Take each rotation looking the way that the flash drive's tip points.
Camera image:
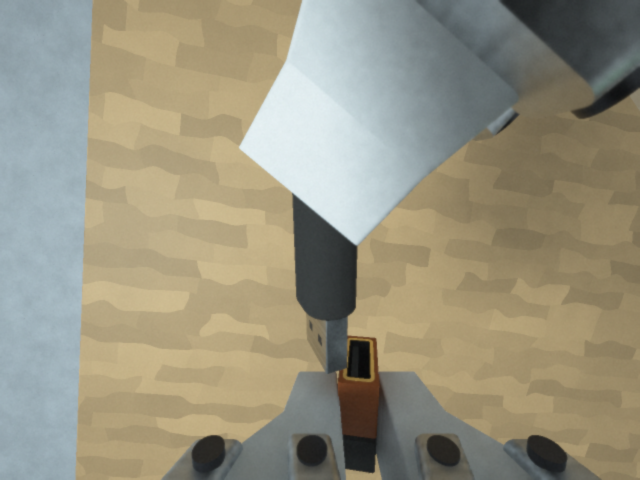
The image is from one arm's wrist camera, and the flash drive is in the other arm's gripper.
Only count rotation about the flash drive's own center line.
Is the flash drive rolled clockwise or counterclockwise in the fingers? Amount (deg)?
Counterclockwise, 30.7 deg

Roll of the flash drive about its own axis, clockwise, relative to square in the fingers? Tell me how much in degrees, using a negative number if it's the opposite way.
-30.7
